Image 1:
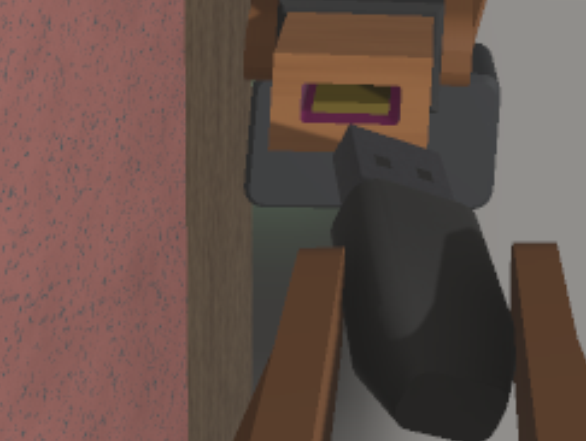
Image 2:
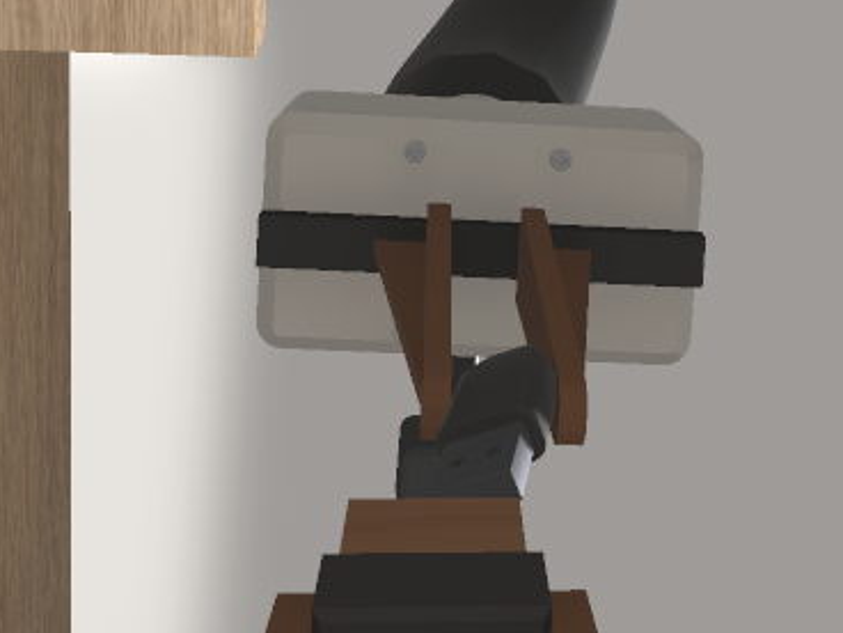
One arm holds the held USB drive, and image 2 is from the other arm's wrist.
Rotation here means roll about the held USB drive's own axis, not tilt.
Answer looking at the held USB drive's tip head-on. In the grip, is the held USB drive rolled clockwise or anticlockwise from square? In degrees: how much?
27° anticlockwise
